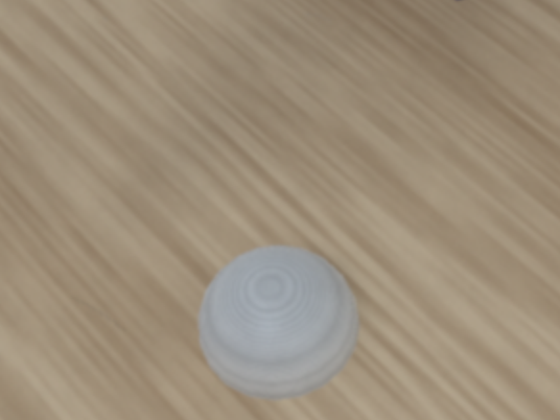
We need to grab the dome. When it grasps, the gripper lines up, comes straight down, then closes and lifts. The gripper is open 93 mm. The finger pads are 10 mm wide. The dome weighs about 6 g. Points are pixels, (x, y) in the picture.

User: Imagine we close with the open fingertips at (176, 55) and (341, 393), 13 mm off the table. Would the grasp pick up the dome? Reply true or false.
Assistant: false
